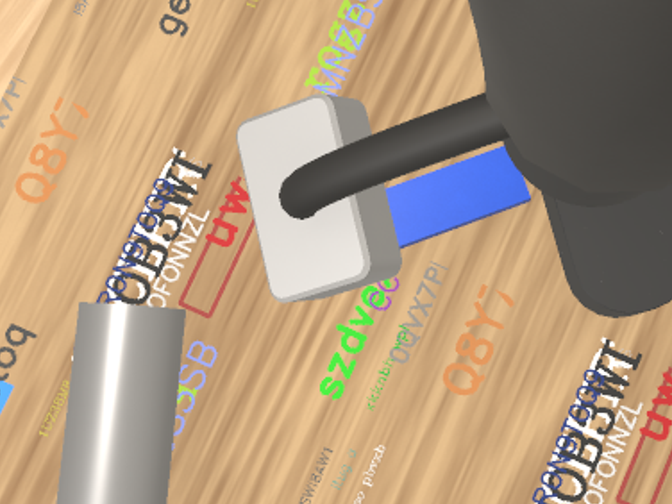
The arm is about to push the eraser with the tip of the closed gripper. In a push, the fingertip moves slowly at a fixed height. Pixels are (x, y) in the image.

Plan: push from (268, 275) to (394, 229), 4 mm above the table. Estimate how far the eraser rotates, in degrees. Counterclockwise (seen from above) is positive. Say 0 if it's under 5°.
0
